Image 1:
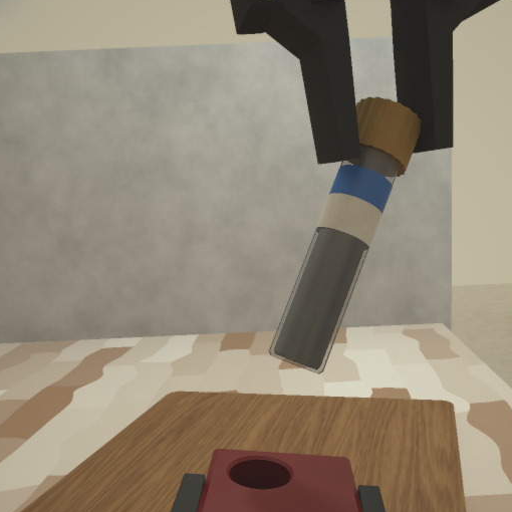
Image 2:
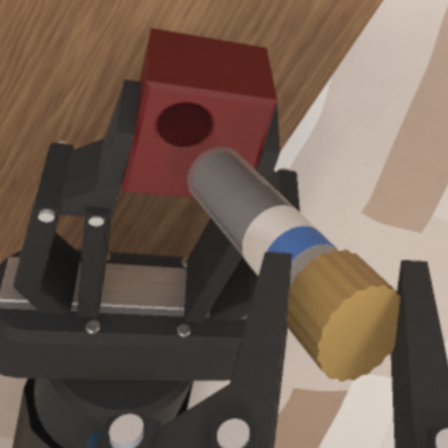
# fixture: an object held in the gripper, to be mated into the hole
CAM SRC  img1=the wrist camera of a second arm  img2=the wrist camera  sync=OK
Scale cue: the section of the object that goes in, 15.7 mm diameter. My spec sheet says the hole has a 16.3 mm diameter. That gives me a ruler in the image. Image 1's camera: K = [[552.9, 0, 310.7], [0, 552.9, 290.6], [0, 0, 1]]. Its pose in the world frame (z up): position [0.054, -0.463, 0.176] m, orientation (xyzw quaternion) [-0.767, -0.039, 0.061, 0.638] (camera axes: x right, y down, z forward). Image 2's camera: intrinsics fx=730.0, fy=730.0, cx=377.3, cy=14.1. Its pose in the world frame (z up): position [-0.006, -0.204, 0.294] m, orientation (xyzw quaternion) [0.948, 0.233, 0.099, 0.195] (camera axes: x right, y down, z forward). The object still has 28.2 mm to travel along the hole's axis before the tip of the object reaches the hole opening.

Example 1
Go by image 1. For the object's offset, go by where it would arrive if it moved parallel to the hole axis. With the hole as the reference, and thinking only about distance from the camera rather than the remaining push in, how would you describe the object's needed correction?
Closer to the camera
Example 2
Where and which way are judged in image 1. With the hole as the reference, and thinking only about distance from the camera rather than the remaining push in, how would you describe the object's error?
Further from the camera than the target
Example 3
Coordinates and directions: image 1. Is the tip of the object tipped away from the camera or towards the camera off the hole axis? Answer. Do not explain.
towards
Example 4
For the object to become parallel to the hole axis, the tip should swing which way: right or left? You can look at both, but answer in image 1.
right
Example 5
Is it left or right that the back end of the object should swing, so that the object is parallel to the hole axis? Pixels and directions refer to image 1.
left
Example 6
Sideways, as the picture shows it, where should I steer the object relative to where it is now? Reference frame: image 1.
Further left
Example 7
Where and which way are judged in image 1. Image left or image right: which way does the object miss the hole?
Image right
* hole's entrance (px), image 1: (260, 471)
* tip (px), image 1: (294, 364)
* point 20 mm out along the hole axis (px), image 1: (266, 399)
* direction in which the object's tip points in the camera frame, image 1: [-0.36, 0.93, -0.12]
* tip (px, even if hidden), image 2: (214, 172)
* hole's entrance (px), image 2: (185, 126)
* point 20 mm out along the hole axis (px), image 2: (185, 168)
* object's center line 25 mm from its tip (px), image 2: (253, 214)
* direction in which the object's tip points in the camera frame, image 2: [-0.55, -0.23, 0.80]
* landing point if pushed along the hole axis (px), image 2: (211, 114)
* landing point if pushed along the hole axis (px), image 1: (285, 462)
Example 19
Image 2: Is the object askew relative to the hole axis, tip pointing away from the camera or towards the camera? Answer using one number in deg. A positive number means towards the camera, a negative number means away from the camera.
-12
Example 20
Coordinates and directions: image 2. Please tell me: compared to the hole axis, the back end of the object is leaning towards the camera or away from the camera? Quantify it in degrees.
12° towards
